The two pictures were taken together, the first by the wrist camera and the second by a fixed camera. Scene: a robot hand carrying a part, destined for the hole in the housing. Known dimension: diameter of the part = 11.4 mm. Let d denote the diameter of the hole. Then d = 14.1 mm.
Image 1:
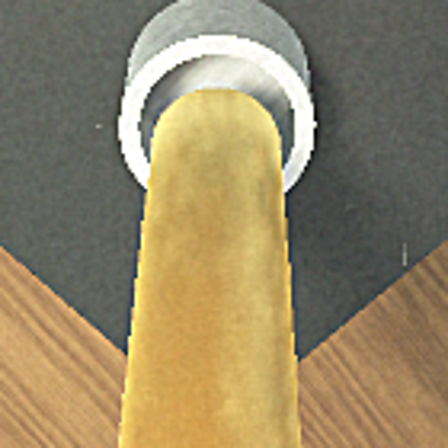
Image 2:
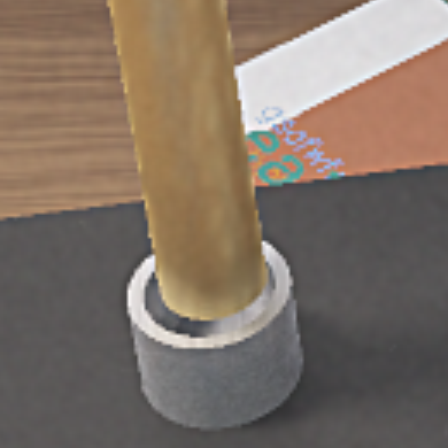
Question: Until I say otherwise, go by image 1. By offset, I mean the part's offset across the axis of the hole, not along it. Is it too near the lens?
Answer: No
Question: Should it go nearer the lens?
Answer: Yes
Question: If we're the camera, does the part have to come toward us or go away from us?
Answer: toward us
